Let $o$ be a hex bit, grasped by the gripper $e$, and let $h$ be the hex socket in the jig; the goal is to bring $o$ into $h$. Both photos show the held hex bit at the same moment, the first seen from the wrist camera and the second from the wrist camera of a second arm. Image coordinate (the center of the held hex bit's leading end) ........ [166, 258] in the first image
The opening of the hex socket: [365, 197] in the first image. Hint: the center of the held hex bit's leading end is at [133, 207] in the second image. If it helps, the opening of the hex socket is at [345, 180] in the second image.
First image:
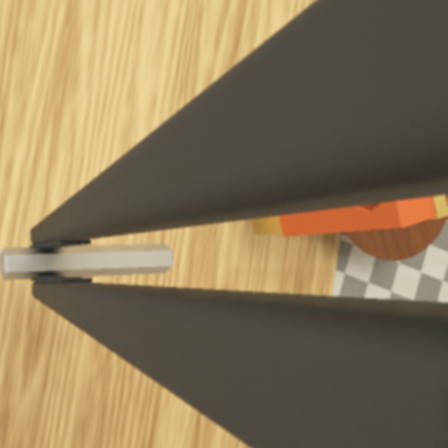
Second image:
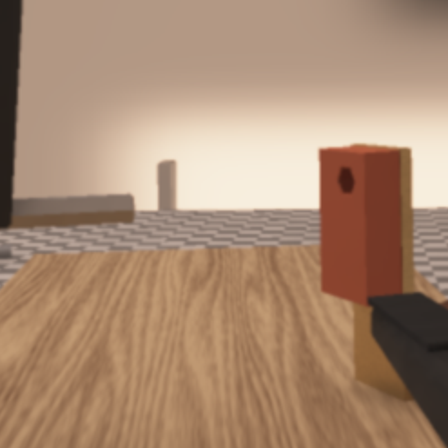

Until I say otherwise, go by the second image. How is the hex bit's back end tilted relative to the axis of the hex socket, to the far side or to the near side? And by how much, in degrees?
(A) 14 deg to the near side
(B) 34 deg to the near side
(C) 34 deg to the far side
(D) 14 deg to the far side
D
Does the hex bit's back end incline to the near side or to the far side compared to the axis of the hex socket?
far side
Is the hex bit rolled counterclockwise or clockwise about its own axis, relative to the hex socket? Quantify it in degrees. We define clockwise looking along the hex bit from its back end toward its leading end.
0 deg
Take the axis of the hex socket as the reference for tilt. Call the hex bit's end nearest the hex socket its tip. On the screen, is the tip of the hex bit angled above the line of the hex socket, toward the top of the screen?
No
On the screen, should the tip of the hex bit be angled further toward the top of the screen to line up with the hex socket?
Yes
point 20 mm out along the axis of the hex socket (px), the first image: [316, 212]
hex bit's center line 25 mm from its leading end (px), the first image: [90, 260]
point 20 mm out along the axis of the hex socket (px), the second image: [292, 185]
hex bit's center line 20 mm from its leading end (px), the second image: [62, 211]
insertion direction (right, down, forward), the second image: [0.86, -0.01, 0.51]
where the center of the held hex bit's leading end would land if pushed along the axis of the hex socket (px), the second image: [345, 189]
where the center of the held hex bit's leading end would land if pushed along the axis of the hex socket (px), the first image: [358, 198]
